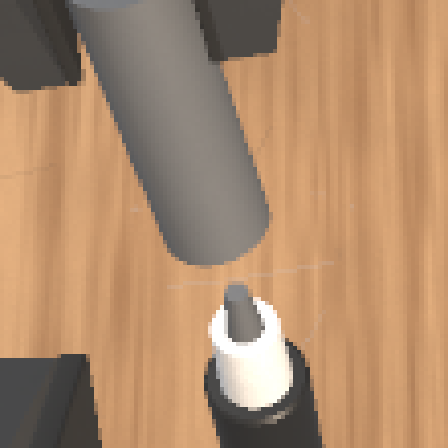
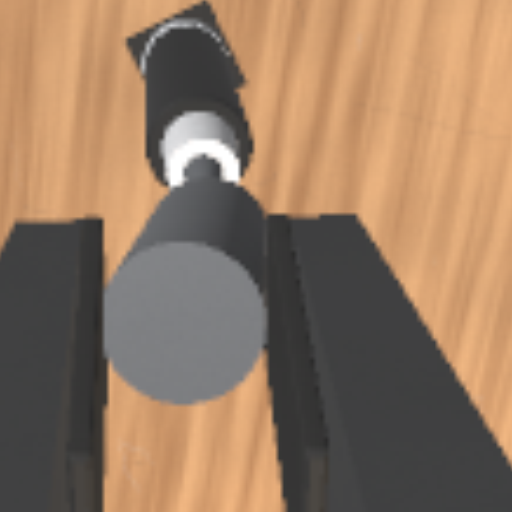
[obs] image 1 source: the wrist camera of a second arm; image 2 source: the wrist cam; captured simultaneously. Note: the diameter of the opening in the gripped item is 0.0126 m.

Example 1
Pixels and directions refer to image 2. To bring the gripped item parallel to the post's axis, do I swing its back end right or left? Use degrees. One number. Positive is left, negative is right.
-4

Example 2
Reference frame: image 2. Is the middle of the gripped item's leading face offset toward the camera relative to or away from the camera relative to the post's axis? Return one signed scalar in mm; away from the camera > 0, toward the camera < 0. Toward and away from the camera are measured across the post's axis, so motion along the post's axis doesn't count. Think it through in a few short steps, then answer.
Image 2: leading end at (209, 236), post at (206, 193)
Image 1: leading end at (216, 225), post at (236, 292)
Let g be the gap along the axis, d the offset away from image 2's camera, and s the offset to the right in image 2
s ≈ -0.6 mm
In image 2 it looks 5.5 mm out along the axis: 0.29 g + 0.96 d + 0.01 s = 5.5
In image 1 it looks 9.7 mm out along the axis: 0.55 g - 0.84 d + 0.05 s = 9.7
Solving: g = 18.1 mm, d = 0.3 mm
So: 0.3

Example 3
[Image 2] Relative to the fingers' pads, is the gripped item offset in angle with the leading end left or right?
right

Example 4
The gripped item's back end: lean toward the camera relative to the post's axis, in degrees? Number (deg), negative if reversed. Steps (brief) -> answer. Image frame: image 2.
If it were straight, the gripped item would be seen about 19° from end-on
It's seen about 10° from end-on
Its back end leans 19 - 10 = 9° toward the camera, so its leading end points away from the camera
So: 9

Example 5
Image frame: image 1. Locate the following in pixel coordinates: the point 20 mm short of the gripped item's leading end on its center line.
(179, 124)

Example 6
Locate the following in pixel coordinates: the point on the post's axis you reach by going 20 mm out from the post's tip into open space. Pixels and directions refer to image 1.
(218, 215)

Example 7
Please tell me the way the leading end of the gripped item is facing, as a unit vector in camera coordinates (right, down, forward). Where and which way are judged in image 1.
[0.14, 0.60, 0.79]

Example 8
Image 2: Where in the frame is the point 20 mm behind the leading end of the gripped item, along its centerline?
(199, 267)

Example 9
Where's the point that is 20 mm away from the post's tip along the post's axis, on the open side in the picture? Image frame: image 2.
(214, 238)

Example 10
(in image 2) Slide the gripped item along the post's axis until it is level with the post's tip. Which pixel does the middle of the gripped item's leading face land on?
(203, 195)

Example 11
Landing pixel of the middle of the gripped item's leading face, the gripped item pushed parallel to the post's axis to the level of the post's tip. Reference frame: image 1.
(233, 295)
